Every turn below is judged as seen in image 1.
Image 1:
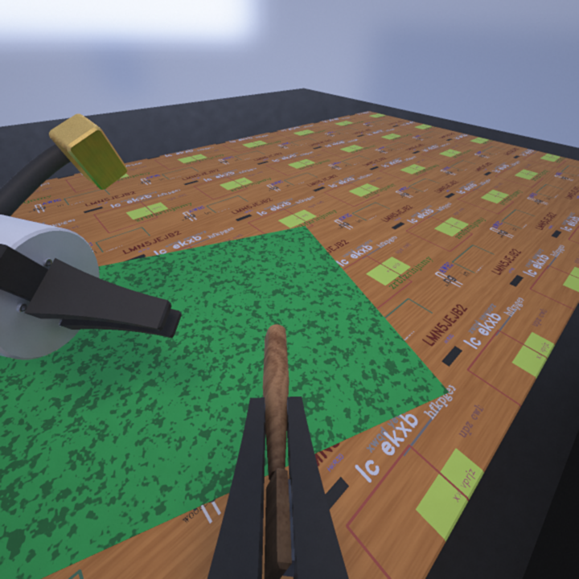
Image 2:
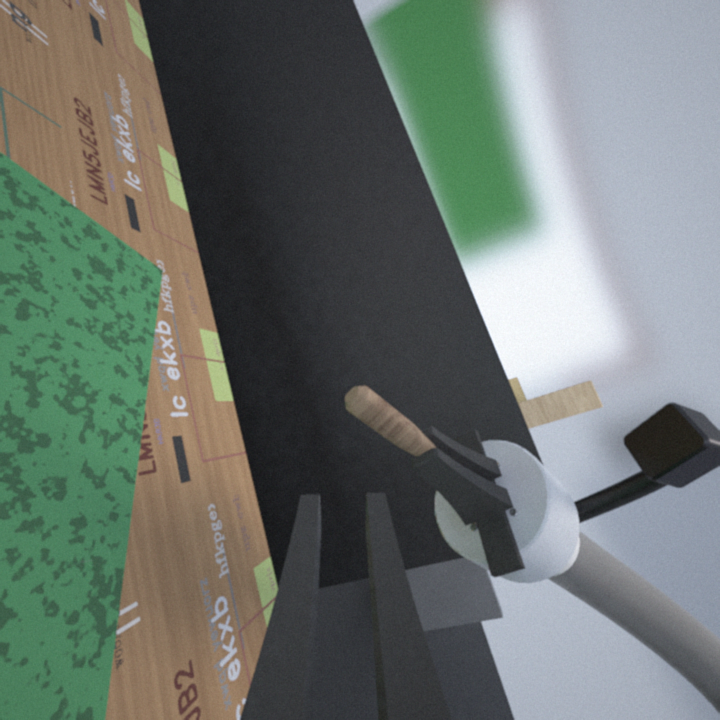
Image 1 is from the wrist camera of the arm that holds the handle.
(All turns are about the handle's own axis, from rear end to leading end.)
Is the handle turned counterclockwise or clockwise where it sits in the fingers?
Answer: clockwise
